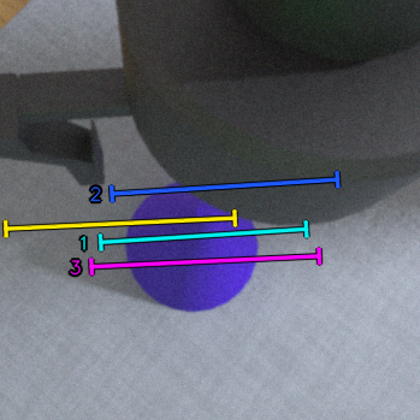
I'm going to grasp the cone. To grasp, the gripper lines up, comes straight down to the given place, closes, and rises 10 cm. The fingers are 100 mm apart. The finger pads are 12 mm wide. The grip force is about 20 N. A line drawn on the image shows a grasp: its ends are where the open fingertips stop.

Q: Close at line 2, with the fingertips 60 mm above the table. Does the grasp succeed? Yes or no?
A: No
